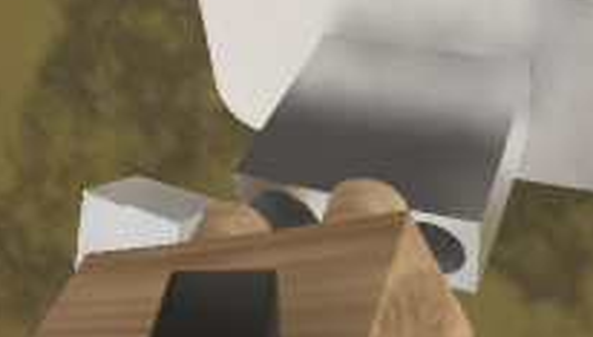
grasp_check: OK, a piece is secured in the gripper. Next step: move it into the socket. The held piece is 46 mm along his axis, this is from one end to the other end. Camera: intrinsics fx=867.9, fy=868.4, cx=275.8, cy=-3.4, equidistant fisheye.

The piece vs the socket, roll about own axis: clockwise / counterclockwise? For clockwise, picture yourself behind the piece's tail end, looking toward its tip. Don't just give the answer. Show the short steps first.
Across its tip, its midline runs from (211, 228) to (404, 197)
Matched to the socket, that would run from (197, 199) to (413, 229)
So it's rolled about 22° counterclockwise
Final answer: Counterclockwise

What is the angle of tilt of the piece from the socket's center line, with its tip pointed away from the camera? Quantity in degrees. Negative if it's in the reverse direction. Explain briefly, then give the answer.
Tip at (301, 214)
10 mm back along its center line: (273, 280)
If it were straight, that would be at (264, 279)
The difference has a component of 3.3 px toward the camera
At about 5.11 px/mm, that's 3.3 / 5.11 = 0.6 mm
Its tail end leans asin(0.6 / 10) = 3° that way, so its tip points away from the camera
Final answer: 3

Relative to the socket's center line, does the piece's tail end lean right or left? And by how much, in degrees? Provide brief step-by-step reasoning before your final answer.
Tip at (301, 214)
10 mm back along its center line: (273, 280)
If it were straight, that would be at (264, 279)
The difference has a component of 8.2 px right
At about 9.5 px/mm, that's 8.2 / 9.5 = 0.9 mm
Its tail end leans asin(0.9 / 10) = 5° that way, so its tip points left
Final answer: Right, 5°

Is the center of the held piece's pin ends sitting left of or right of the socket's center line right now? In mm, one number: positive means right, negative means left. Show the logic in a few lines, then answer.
Tip at (301, 214), socket at (354, 233)
Gap along the axis ≈ 1.4 mm
Pushed straight in, it lands at (306, 206)
Its miss has a component of 54.8 px left
Scale that way ≈ 8.76 px/mm
Offset = 54.8 / 8.76 = 6.3 mm
Final answer: -6.3
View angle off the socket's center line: 52°
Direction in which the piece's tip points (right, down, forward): [0.31, -0.51, 0.80]
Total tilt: 6°
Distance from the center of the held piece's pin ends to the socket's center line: 6.3 mm
